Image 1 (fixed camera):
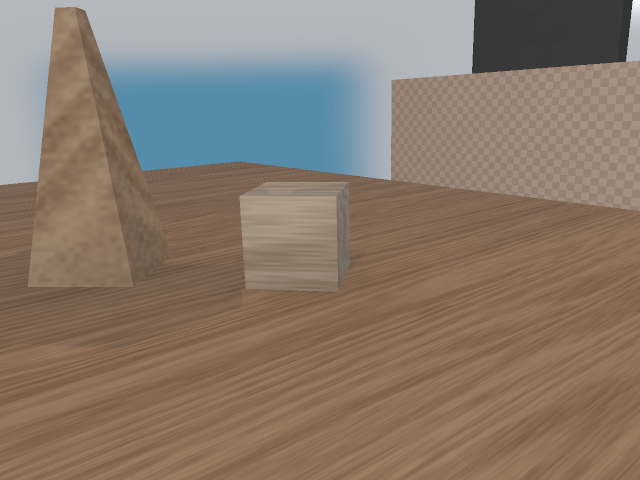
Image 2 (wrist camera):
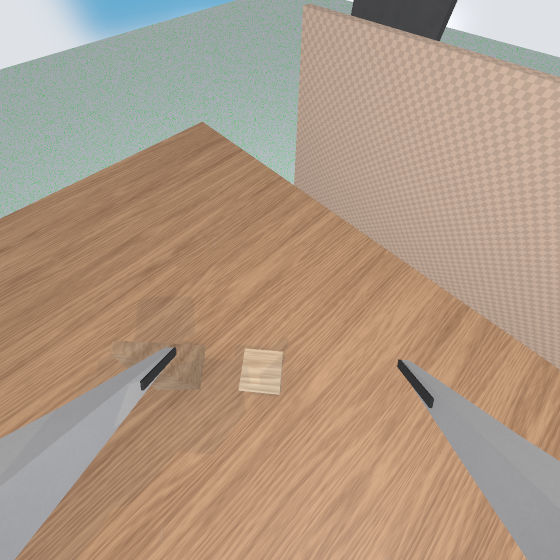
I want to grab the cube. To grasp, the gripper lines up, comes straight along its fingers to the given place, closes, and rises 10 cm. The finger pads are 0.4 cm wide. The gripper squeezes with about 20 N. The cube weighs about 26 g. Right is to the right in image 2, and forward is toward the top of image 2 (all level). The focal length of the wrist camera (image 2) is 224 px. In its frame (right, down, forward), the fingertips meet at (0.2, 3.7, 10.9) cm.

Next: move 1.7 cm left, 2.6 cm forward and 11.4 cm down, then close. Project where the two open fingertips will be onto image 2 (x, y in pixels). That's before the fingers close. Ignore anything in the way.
(212, 344) and (320, 350)

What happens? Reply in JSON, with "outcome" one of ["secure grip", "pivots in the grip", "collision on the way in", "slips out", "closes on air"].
{"outcome": "secure grip"}

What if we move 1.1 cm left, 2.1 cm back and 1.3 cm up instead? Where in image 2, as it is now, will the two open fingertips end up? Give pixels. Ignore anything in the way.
(125, 398) and (396, 414)

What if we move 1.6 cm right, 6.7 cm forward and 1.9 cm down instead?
(229, 256) and (384, 262)

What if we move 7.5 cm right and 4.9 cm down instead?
(315, 363) and (477, 372)

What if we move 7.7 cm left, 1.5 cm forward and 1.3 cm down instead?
(60, 327) and (243, 337)

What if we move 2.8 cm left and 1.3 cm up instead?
(102, 345) and (345, 359)

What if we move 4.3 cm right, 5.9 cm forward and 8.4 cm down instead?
(272, 302) and (387, 307)

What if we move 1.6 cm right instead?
(209, 350) and (431, 362)

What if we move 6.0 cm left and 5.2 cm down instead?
(122, 364) and (274, 373)
